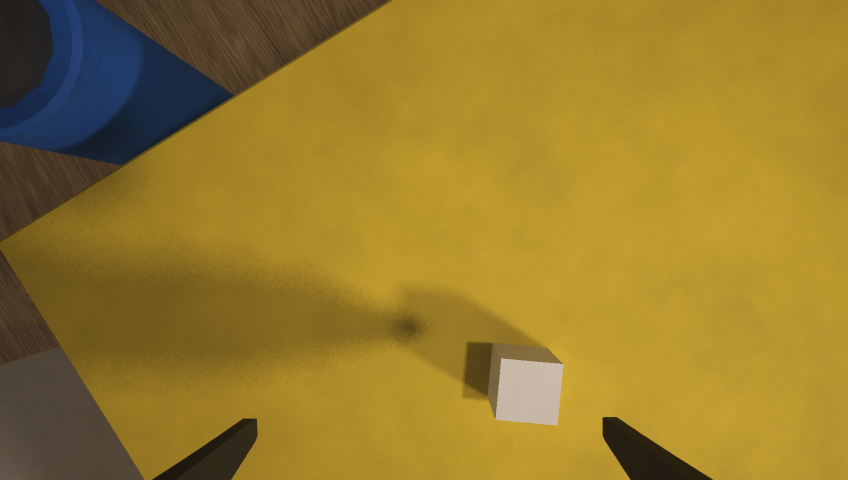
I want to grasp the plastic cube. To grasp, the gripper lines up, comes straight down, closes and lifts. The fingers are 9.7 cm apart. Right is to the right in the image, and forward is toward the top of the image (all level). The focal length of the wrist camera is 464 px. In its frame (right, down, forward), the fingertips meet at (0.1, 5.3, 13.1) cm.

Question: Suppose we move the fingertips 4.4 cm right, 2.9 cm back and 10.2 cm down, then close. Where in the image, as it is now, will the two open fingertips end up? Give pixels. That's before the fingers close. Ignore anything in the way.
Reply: (419, 397) and (612, 396)

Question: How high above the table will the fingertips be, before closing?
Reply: 0.8 cm

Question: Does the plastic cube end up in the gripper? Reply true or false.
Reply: true

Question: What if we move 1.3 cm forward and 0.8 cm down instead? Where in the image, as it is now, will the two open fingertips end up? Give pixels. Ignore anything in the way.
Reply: (266, 372) and (592, 370)

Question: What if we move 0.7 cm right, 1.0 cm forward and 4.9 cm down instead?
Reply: (322, 347) and (573, 345)

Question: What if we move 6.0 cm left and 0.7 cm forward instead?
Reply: (45, 402) and (388, 400)

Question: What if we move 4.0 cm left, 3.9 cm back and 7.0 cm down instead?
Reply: (225, 445) and (448, 445)

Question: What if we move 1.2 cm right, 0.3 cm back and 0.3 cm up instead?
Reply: (297, 441) and (651, 440)

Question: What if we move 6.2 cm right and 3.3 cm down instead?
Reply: (466, 387) and (743, 385)

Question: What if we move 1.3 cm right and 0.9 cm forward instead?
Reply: (301, 397) and (648, 395)

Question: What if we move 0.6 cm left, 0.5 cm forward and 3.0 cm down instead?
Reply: (272, 376) and (552, 374)
